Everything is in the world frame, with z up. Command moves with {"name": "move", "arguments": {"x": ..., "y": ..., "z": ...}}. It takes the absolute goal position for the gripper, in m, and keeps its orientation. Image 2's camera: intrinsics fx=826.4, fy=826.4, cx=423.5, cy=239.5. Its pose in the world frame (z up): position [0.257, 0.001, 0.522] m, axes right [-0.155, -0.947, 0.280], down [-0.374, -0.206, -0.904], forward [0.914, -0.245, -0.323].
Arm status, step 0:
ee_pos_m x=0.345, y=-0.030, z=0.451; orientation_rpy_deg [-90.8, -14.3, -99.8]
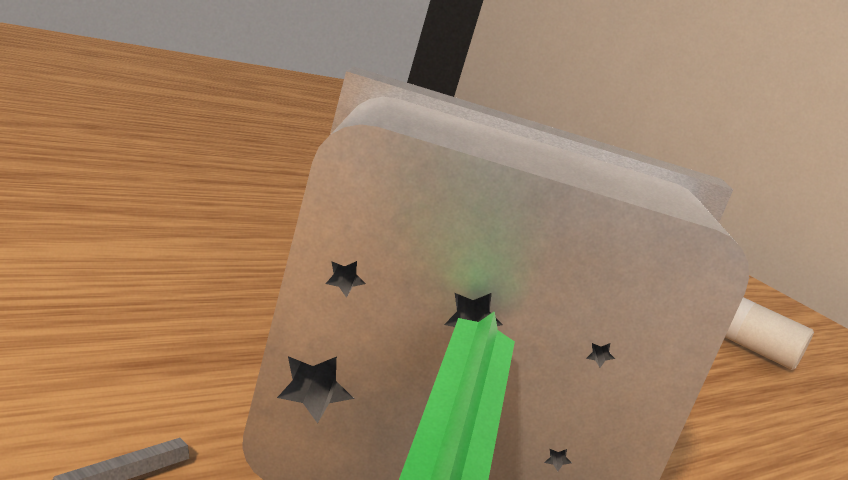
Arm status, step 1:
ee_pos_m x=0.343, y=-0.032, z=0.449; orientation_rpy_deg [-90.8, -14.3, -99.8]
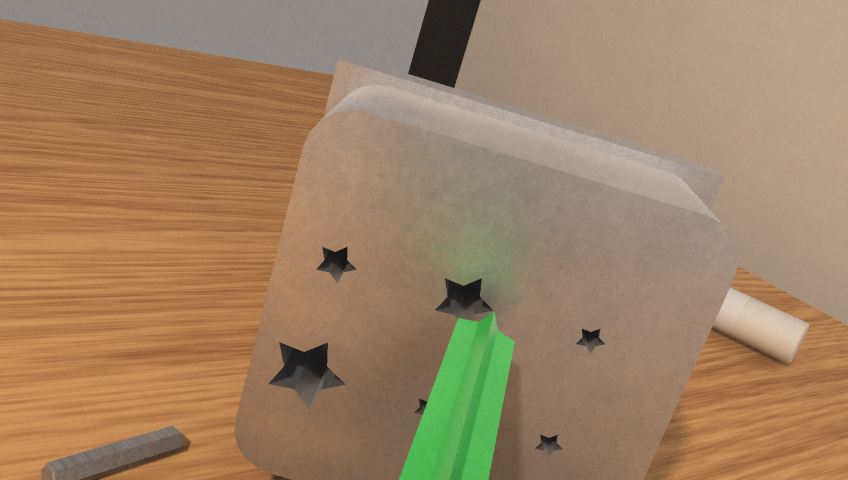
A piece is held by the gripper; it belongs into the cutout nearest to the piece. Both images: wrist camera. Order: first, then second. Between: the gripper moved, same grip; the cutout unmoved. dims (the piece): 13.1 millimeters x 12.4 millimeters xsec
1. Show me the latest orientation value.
[-90.8, -14.3, -99.8]
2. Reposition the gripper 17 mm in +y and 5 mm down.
{"name": "move", "arguments": {"x": 0.343, "y": -0.015, "z": 0.444}}
